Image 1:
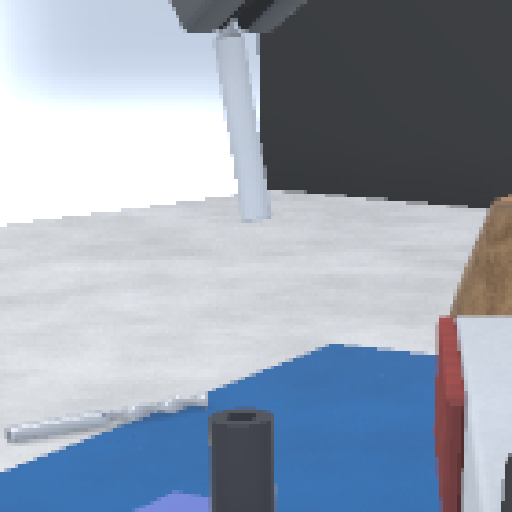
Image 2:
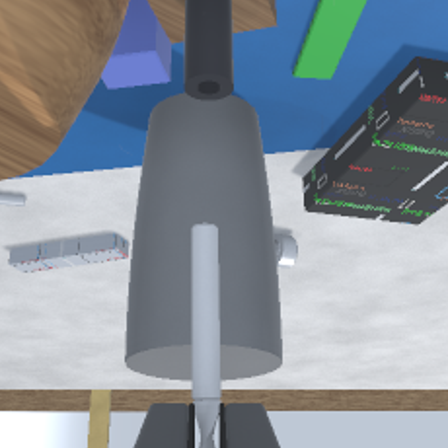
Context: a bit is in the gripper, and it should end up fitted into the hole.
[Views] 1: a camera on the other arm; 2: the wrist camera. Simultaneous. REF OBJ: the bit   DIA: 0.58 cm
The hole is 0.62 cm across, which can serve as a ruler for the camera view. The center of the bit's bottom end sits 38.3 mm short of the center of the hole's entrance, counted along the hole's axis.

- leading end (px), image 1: x=257, y=221
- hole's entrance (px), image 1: x=241, y=416
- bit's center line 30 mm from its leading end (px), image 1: x=232, y=64
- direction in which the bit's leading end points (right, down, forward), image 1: [0.15, 0.99, -0.01]
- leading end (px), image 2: x=204, y=225
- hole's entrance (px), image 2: x=208, y=87
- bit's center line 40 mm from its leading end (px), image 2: x=206, y=424
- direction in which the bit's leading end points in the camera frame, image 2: [-0.01, -0.93, 0.38]
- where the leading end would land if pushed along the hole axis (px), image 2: x=204, y=78
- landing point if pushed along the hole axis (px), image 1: x=261, y=419
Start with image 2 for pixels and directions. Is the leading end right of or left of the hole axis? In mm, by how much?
left, 1.0 mm
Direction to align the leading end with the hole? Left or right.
right
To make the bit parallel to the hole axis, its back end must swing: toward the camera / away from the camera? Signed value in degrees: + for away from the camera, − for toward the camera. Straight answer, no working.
-10
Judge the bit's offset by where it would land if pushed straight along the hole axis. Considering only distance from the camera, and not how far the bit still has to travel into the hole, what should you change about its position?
Move it farther from the camera
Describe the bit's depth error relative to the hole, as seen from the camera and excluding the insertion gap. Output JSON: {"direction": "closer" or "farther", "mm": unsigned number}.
{"direction": "closer", "mm": 4.3}
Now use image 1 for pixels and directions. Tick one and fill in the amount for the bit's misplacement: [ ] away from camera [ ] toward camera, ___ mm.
Toward camera, 2.4 mm
